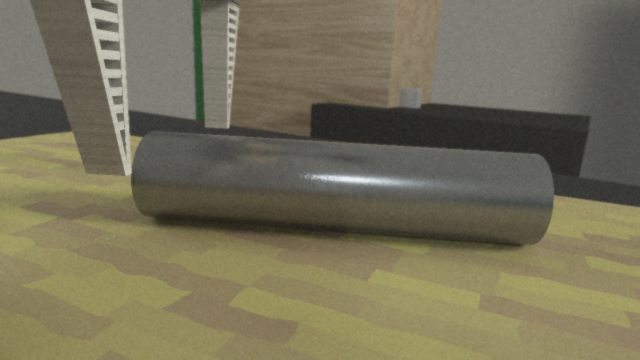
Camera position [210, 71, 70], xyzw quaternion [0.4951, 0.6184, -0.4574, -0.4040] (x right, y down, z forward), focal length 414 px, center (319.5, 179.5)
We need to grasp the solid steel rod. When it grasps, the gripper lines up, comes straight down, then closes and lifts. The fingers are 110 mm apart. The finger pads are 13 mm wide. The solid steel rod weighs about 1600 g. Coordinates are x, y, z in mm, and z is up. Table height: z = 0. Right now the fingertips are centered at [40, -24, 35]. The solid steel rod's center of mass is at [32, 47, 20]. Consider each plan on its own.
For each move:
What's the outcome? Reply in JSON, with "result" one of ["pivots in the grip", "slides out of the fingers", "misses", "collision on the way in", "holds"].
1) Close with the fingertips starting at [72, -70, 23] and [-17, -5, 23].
{"result": "slides out of the fingers"}
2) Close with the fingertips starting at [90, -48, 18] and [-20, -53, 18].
{"result": "misses"}
